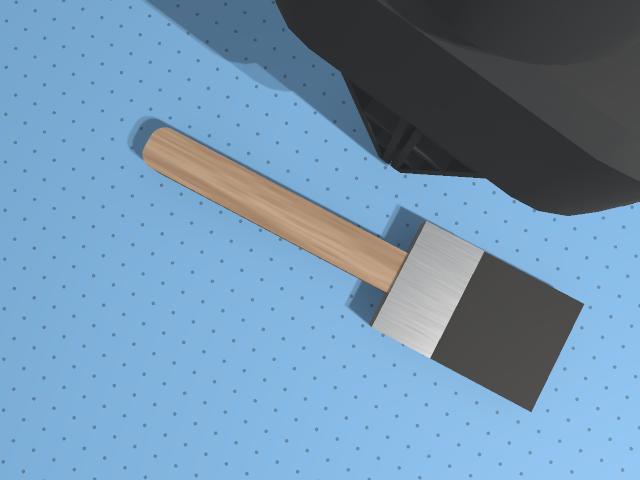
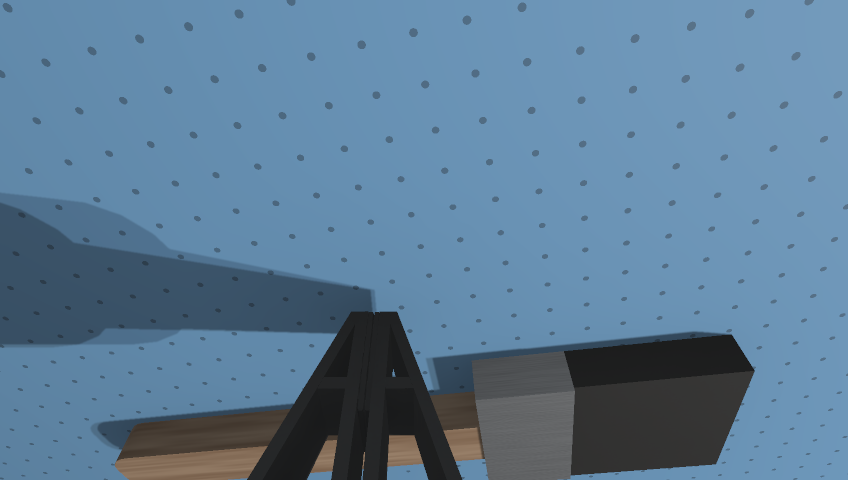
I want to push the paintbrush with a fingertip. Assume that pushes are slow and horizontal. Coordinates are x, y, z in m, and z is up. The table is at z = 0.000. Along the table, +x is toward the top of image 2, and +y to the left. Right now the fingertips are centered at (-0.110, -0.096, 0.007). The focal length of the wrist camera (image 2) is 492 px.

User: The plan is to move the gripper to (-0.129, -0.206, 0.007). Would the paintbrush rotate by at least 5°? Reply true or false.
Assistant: true
